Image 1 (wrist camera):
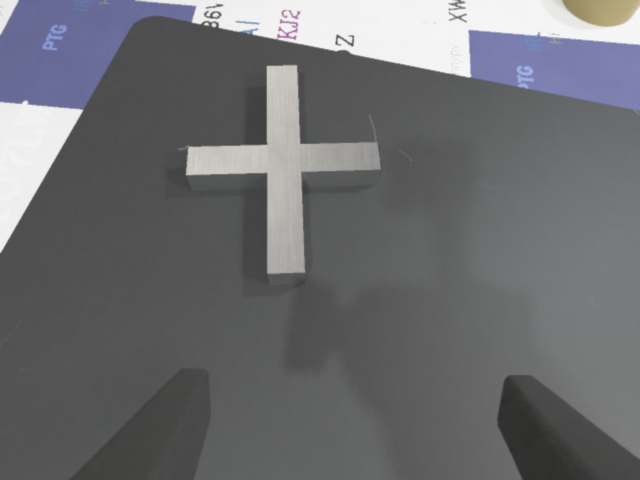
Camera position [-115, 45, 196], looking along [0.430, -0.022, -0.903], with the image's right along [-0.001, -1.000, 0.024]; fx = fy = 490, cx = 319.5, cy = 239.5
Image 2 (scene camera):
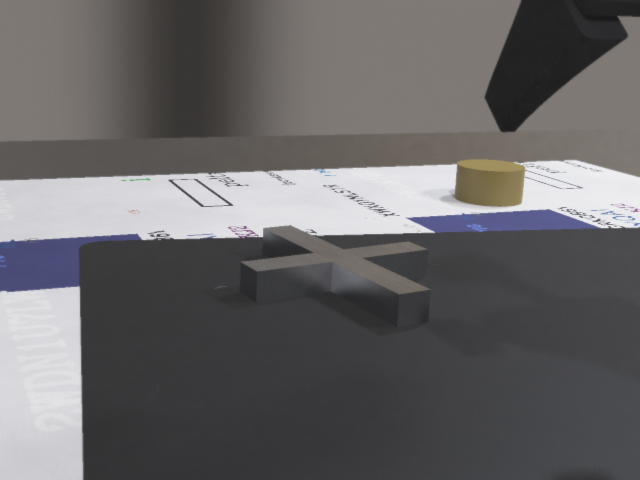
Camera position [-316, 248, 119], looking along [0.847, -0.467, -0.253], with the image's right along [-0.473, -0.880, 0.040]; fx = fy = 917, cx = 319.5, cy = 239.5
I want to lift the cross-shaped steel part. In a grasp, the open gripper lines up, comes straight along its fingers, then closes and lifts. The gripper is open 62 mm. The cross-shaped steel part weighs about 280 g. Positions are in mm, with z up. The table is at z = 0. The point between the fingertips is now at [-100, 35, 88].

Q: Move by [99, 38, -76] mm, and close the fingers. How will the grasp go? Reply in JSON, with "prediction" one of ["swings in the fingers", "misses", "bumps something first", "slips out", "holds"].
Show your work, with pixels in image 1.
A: Open fingertips: [175, 184] and [317, 187]
Their height above the table: 12 mm
Way in: clear.
The fingers overlap it by 9 mm from their tips.
Width at the pads: 16 mm
Once gripped, the pads press on it about 5° from head-on.
Weight: about 280 g
Center of mass: [284, 166]
The pads can hold that.
Answer: {"prediction": "holds"}
